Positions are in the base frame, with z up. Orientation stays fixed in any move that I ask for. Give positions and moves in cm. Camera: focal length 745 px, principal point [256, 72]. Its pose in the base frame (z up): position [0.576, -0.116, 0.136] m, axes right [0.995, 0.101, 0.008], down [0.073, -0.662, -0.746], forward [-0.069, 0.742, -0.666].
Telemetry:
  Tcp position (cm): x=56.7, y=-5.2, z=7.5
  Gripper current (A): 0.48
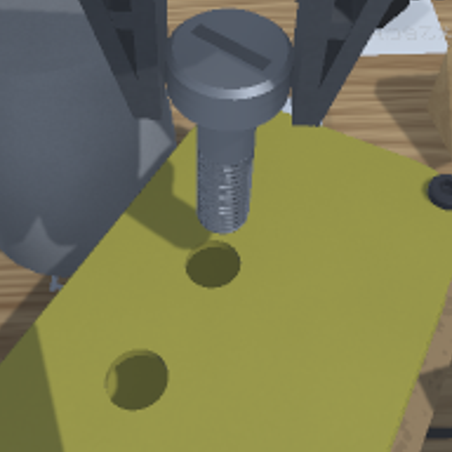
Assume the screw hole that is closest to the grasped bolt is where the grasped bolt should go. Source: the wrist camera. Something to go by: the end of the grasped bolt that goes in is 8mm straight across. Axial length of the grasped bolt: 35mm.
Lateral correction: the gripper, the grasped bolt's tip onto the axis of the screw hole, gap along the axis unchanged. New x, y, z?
x=56.5, y=-5.4, z=7.5
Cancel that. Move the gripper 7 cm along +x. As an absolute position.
x=63.7, y=-5.2, z=7.5
